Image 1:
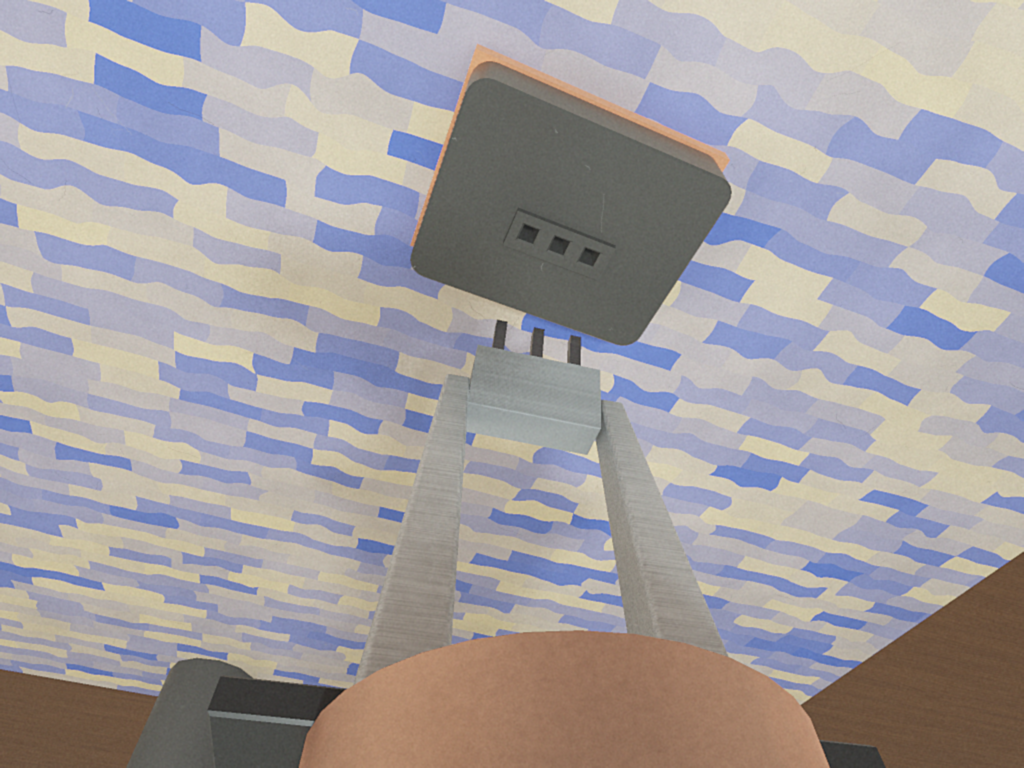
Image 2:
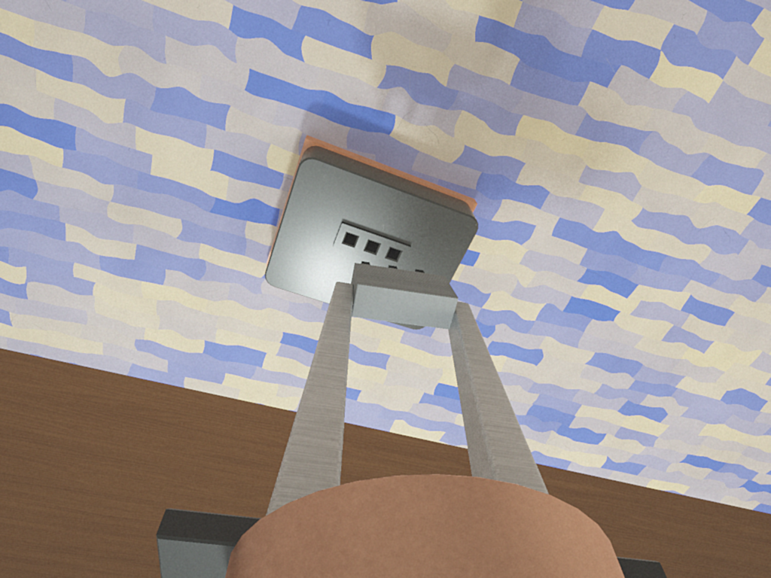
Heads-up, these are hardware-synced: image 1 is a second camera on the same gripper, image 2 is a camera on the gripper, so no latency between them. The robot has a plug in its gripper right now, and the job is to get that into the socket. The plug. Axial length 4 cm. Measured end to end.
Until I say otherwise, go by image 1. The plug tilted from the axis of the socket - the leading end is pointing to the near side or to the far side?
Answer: Near side
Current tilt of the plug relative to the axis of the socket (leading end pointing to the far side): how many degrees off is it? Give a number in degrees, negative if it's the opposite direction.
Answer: -8
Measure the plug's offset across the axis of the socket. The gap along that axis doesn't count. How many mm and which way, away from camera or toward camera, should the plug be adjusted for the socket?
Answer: 8.2 mm toward the camera.
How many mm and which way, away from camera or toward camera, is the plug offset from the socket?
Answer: 8.2 mm away from the camera.
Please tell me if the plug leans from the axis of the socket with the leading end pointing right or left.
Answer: Right
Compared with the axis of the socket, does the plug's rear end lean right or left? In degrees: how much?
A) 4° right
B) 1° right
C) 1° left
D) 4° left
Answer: D
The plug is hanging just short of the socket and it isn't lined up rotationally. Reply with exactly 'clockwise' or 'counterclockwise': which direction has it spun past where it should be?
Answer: counterclockwise
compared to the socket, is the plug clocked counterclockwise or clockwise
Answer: counterclockwise
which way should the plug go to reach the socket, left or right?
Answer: right
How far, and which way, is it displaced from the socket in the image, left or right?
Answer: 8.4 mm left
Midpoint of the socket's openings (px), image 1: (559, 246)
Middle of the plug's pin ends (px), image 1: (538, 332)
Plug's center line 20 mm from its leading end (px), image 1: (534, 377)
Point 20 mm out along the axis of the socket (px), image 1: (561, 274)
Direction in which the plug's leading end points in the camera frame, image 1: [0.10, -0.73, 0.67]
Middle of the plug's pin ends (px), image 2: (391, 269)
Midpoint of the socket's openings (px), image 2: (372, 247)
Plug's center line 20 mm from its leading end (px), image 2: (397, 286)
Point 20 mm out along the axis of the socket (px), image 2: (373, 265)
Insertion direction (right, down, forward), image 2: [-0.03, -0.50, 0.86]
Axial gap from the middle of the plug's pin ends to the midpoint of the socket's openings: 41.0 mm
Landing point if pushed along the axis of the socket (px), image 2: (387, 231)
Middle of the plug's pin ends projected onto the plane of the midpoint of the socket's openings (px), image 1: (537, 268)
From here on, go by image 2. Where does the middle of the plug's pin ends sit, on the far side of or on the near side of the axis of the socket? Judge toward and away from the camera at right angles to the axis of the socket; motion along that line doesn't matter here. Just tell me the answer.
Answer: Near side
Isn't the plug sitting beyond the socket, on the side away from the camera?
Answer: No
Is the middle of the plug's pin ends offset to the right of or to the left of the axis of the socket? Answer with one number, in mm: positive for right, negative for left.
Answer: +8.4
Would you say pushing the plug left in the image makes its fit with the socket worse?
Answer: No
